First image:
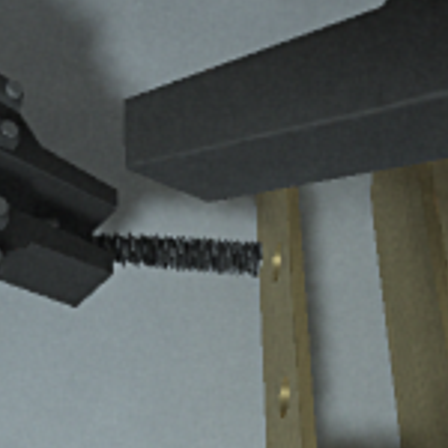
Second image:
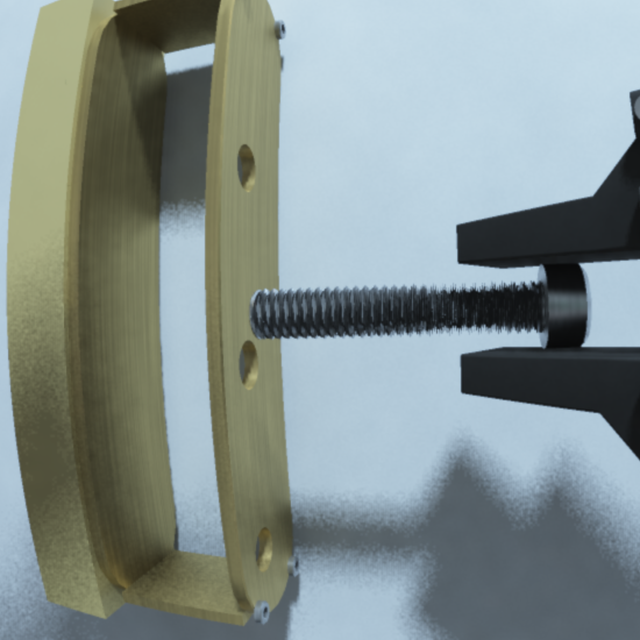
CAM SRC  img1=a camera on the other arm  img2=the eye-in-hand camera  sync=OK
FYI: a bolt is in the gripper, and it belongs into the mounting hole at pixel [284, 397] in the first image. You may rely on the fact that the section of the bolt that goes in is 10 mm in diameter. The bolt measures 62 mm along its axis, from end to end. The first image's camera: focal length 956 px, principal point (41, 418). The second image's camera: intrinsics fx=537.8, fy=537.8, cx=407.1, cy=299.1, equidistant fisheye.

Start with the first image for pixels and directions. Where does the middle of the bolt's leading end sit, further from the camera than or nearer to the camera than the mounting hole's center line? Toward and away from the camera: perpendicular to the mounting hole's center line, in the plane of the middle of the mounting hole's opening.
Further
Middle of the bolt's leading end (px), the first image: (259, 259)
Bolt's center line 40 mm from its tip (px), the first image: (109, 248)
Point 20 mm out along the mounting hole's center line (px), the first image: (207, 391)
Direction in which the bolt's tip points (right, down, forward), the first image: [1.00, 0.08, -0.03]
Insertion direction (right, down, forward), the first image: [1.00, 0.07, -0.03]
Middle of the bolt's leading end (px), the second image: (257, 314)
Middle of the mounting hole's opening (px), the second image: (246, 167)
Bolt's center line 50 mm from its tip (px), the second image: (519, 307)
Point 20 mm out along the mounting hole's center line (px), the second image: (330, 159)
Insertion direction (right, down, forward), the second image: [-0.99, 0.03, 0.10]
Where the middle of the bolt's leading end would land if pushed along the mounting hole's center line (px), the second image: (219, 315)
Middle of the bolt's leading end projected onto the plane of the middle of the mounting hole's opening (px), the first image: (290, 261)
